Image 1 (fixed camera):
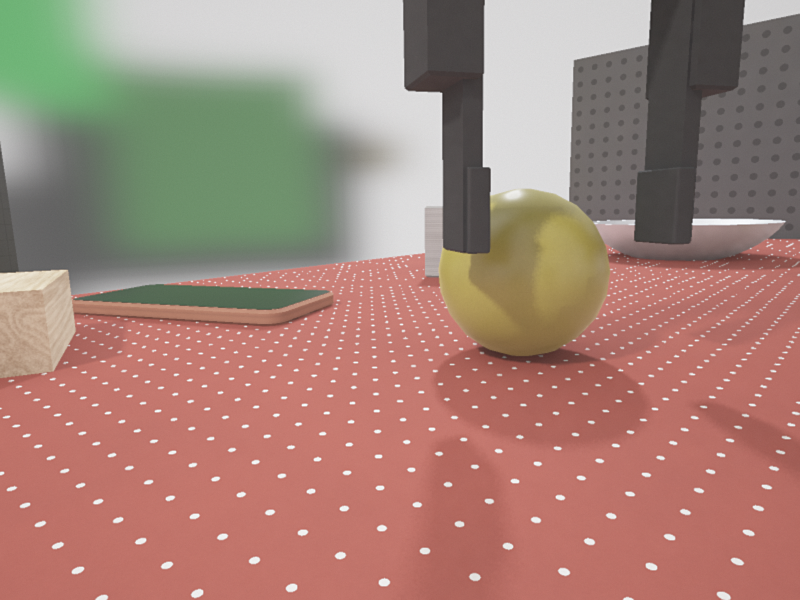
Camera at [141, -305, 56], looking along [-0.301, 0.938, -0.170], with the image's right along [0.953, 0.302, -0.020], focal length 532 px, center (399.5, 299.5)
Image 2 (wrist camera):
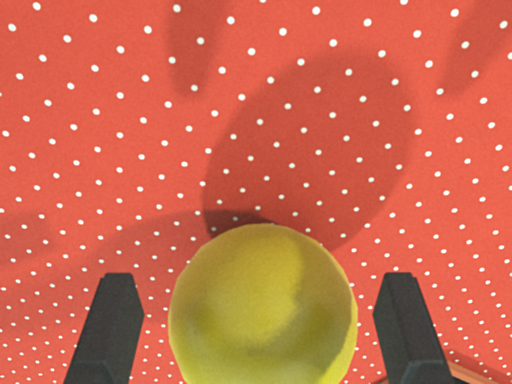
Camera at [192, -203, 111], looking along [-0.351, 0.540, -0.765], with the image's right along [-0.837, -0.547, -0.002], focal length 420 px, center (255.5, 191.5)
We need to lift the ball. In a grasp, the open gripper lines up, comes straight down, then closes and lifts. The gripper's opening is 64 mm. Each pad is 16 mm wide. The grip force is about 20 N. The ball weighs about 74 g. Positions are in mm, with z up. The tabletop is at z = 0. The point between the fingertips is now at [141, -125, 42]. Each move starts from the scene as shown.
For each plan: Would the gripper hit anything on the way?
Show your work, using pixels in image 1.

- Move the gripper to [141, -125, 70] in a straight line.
Path of the gripper's tip: [569, 246] to [572, 157]
Height above the table: 42 mm to 70 mm
Nothing is in the way.
Answer: No.

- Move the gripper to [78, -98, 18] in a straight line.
Path of the gripper's tip: [569, 246] to [409, 300]
Height above the table: 42 mm to 18 mm
After 12 mm, a finger hits the ball at [602, 250].
Answer: Yes.

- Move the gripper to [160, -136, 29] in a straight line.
Path of the gripper's tip: [569, 246] to [637, 294]
Height above the table: 42 mm to 29 mm
Nothing is in the way.
Answer: No.
